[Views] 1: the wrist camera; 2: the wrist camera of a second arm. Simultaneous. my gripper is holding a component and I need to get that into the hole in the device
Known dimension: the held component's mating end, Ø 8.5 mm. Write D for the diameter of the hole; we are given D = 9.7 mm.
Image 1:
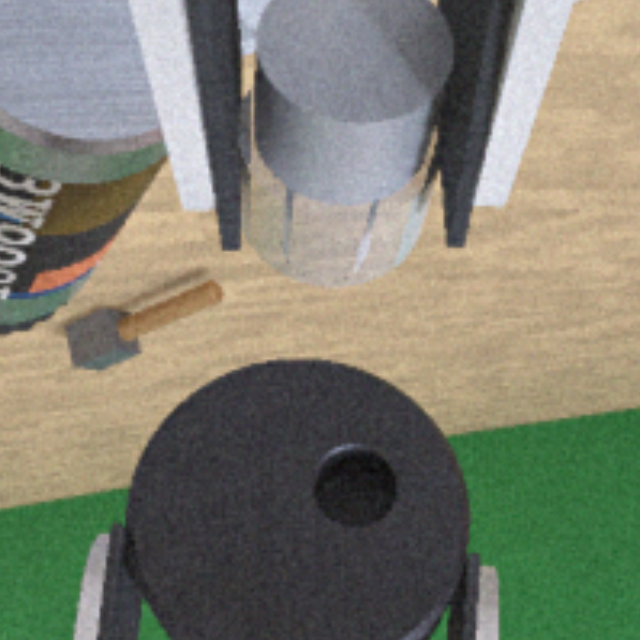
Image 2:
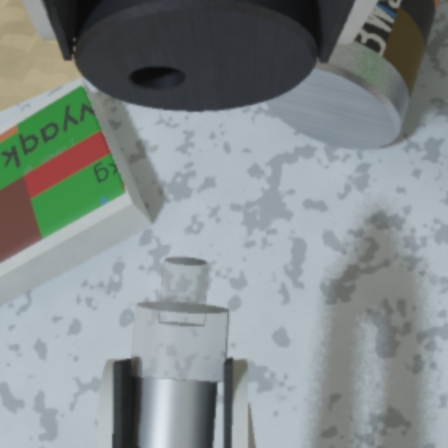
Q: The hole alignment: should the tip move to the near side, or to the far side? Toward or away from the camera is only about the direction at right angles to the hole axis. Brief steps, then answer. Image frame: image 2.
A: Image 2: tip at [185, 261], hole at [157, 79]
Image 1: tip at [324, 245], hole at [355, 485]
Let g be the gap along the axis, d the offset away from image 2's camera, and s the offset to the right in image 2
s ≈ 5.1 mm
In image 2 it looks 33.2 mm out along the axis: 0.91 g + 0.42 d - 0.01 s = 33.2
In image 1 it looks 23.6 mm out along the axis: 0.33 g + 0.94 d + 0.01 s = 23.6
Solving: g = 29.8 mm, d = 14.6 mm
Answer: Near side
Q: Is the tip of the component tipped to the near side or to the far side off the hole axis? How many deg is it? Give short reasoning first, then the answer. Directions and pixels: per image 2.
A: If it were straight, the component would be seen about 83° from end-on
It's seen about 79° from end-on
Its rear end leans 83 - 79 = 4° to the near side, so its tip points to the far side
Answer: Far side, 4°
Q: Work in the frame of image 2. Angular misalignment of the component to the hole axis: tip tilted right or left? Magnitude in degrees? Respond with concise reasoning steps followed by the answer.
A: Tip at [185, 261]
30 mm back along its center line: [174, 423]
If it were straight, that would be at [186, 422]
The difference has a component of 11.9 px left
At about 5.54 px/mm, that's 11.9 / 5.54 = 2.1 mm
Its rear end leans asin(2.1 / 30) = 4° that way, so its tip points right
Answer: Right, 4°
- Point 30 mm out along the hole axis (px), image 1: [364, 380]
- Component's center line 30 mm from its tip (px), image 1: [350, 73]
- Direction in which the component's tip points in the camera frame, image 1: [-0.06, 0.19, 0.98]
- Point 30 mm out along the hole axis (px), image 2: [156, 250]
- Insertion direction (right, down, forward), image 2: [0.00, -0.98, 0.21]
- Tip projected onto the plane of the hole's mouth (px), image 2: [185, 109]
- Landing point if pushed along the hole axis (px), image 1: [324, 370]
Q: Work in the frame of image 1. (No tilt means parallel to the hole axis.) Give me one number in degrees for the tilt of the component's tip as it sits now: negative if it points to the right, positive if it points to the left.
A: +4°
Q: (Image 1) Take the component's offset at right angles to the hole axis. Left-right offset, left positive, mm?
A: 4.3 mm
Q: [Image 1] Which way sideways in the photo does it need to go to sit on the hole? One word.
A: right
